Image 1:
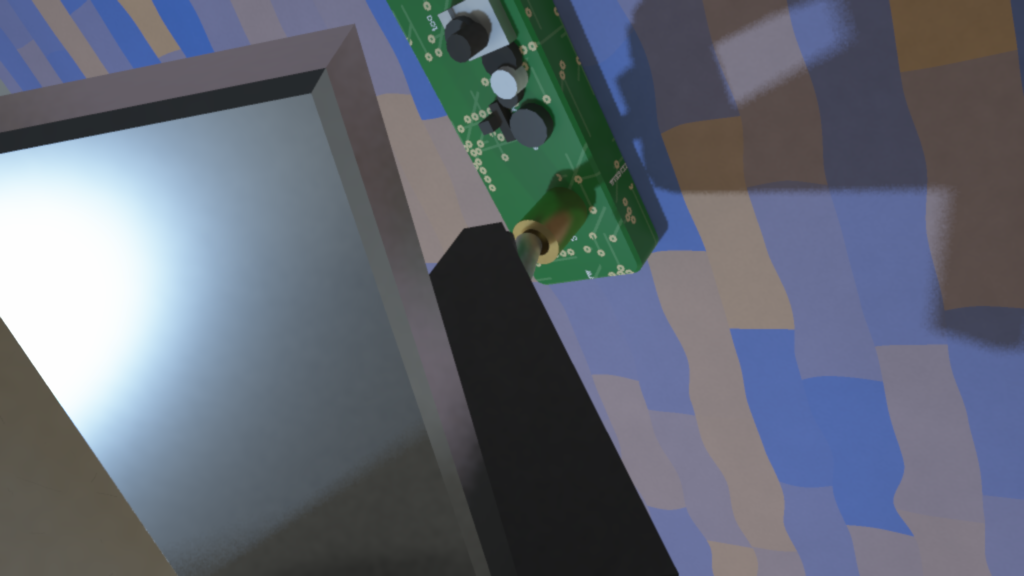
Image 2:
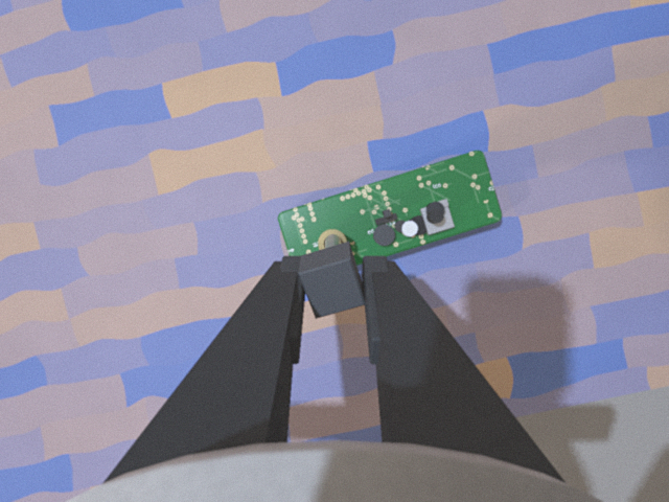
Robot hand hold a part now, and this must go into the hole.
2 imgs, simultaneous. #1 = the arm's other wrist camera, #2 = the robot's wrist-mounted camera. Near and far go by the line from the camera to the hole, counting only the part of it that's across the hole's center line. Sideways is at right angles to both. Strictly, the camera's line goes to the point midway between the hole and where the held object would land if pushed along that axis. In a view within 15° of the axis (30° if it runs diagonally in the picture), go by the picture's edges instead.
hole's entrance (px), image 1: [535, 242]
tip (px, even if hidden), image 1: [528, 243]
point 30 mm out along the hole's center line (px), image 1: [446, 344]
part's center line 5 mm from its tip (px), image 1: [523, 257]
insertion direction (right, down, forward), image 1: [0.49, -0.57, 0.65]
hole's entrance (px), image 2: [332, 243]
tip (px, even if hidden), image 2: [332, 240]
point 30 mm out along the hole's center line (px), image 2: [328, 246]
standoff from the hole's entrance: 0.8 mm
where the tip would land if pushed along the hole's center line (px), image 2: [333, 240]
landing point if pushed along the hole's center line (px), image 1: [530, 240]

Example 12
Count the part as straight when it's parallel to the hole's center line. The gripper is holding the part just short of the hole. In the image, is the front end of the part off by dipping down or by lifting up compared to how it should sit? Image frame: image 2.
up

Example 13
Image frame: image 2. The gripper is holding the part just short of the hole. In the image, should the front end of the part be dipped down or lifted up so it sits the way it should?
down

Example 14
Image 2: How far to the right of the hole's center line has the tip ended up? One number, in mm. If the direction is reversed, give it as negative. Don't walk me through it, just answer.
+0.2

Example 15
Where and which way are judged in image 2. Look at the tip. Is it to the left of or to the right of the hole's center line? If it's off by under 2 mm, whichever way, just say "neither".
neither

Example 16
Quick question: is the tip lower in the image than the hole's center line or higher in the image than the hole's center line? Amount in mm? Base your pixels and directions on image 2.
0.9 mm higher

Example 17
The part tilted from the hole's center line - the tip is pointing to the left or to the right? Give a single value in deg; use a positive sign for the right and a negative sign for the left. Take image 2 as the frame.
-2

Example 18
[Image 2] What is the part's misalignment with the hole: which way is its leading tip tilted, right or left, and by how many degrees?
Left, 2 degrees
